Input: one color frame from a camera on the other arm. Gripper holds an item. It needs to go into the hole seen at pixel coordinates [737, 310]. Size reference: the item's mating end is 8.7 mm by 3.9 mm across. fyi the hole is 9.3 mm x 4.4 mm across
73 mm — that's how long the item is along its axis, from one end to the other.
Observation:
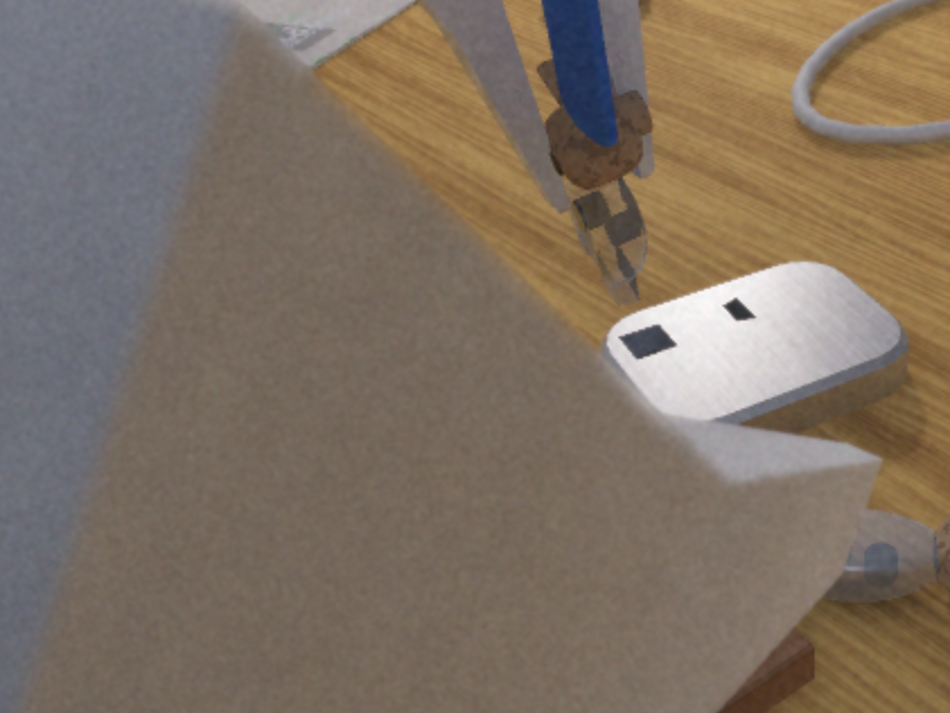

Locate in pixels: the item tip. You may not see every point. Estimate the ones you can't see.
(619, 289)
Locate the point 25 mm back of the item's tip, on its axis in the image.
(603, 200)
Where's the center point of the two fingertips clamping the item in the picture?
(600, 189)
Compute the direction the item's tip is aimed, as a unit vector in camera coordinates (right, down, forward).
[0.02, 0.59, 0.81]
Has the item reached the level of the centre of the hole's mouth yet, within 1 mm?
no
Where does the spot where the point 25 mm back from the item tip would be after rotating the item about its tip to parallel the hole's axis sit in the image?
(605, 166)
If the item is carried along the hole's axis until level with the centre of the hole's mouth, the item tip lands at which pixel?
(630, 391)
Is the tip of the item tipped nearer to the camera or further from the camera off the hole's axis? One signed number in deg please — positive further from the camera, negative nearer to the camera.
20
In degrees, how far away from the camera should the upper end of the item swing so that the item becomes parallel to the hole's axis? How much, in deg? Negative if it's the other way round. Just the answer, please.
20
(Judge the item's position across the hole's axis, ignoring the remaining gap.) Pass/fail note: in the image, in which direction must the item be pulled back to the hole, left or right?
Right
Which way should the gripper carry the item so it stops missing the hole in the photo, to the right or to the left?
It should carry it to the right.
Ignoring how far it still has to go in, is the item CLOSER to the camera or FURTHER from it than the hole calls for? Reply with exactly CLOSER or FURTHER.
CLOSER
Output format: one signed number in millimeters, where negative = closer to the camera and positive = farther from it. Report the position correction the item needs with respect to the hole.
24.3
